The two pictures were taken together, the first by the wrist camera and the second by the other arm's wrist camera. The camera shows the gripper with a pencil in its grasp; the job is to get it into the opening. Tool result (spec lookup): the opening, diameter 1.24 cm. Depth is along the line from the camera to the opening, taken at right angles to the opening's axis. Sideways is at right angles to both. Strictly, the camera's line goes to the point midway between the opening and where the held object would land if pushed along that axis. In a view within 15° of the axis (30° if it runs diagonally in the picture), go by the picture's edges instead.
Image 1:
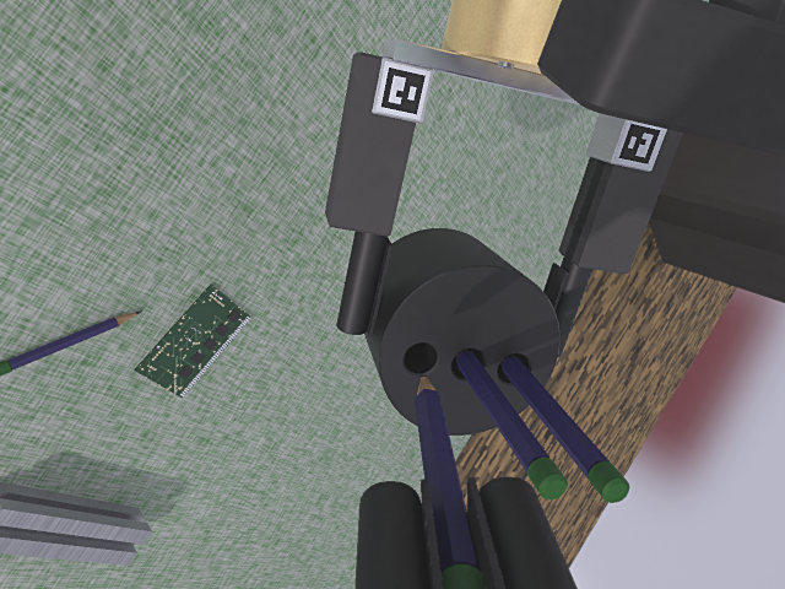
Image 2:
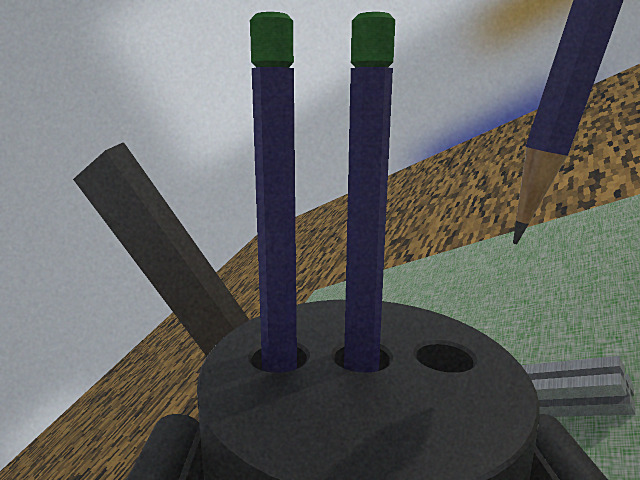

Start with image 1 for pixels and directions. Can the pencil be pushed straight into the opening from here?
Not yet. Tilt the pencil's tail end 7° to the right and 8° further from the camera, pivoting on its leading end. Move the pencil 2 mm to the right and 12 mm further from the camera. Then push it straight in.
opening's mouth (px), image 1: (421, 359)
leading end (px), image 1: (423, 374)
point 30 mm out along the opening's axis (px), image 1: (444, 402)
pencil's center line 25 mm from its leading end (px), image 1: (430, 413)
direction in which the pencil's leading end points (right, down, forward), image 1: [-0.01, -0.27, 0.96]
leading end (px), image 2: (515, 243)
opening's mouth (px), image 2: (444, 355)
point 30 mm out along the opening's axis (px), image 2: (456, 225)
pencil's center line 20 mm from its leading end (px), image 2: (551, 137)
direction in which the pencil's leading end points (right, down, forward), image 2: [-0.18, 0.93, 0.31]
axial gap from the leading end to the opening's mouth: 29 mm
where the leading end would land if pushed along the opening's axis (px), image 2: (497, 376)
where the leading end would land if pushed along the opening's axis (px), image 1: (403, 335)
